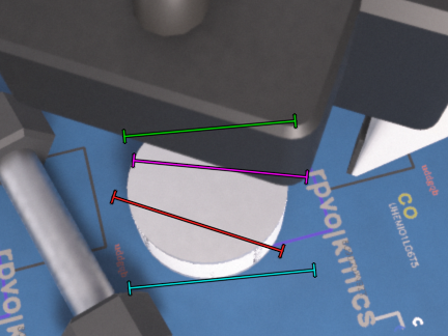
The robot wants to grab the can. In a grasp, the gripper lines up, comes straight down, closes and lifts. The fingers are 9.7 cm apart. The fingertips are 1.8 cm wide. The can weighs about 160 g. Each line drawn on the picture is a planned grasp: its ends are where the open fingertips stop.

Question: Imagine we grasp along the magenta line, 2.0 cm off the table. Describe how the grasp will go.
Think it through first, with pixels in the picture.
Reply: Open fingertips: (133, 160) and (306, 177)
Way in: clear.
The fingers overlap it by 1.5 cm from their tips.
Width at the pads: 8.2 cm
Once gripped, the pads press on it about 10° from head-on.
Weight: about 160 g
Center of mass: (208, 197), 1.6 cm horizontally from the middle of where it's gripped
The pads can hold that.
Answer: It's held firmly, and lifts cleanly.
